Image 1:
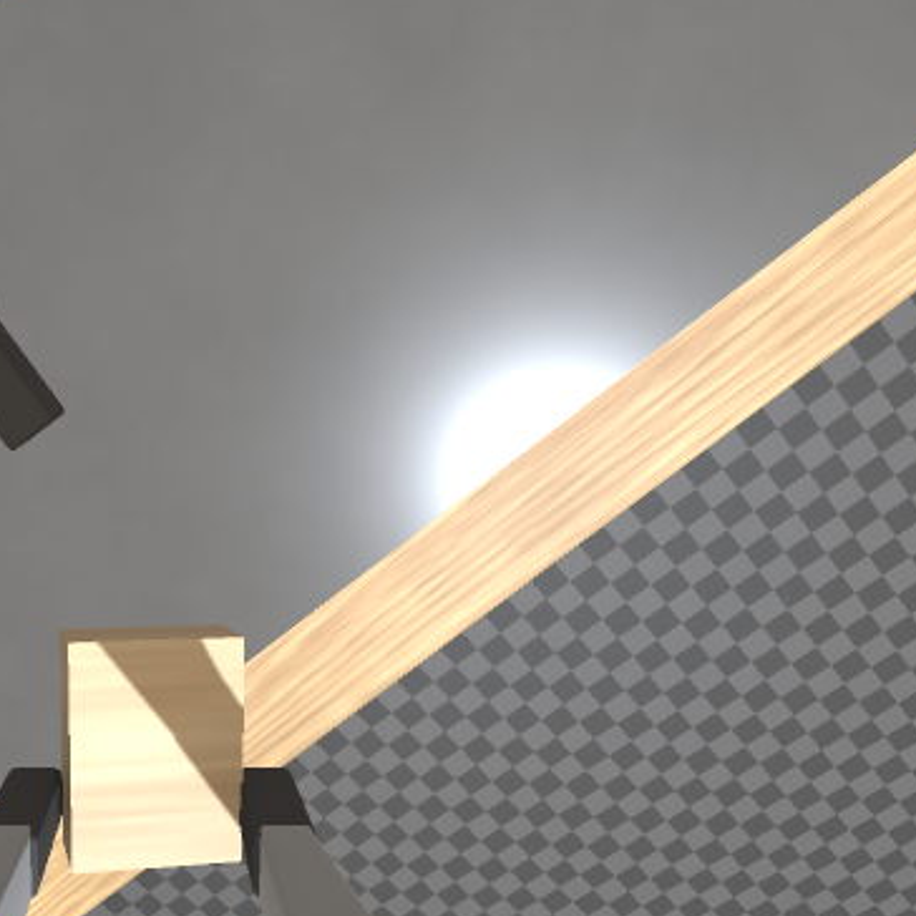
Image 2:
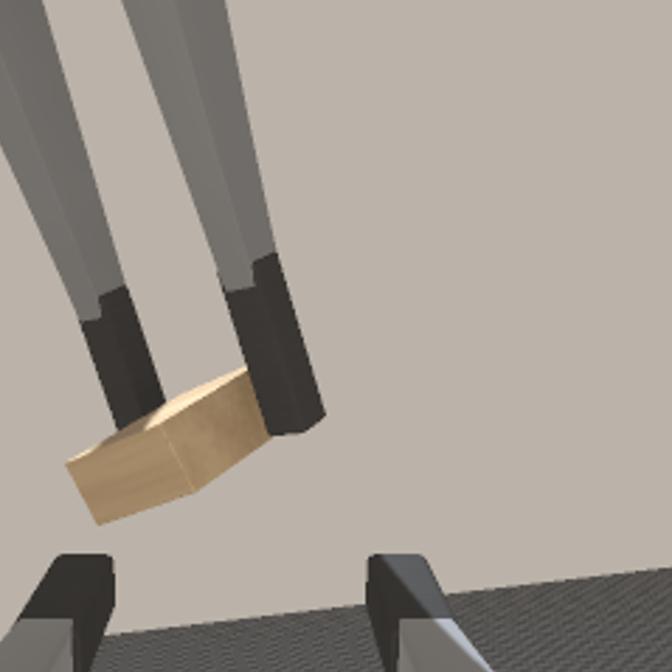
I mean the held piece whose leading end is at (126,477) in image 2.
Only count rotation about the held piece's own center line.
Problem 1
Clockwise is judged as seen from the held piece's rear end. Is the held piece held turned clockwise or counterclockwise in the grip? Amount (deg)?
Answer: Clockwise, 12°

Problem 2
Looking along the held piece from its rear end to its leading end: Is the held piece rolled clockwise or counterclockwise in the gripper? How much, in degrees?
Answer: Clockwise, 12°

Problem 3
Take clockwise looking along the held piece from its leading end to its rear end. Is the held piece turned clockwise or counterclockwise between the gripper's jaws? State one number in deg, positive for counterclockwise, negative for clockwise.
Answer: +12

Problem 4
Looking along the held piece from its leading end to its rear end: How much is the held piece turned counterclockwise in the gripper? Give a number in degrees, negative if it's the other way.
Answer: +12
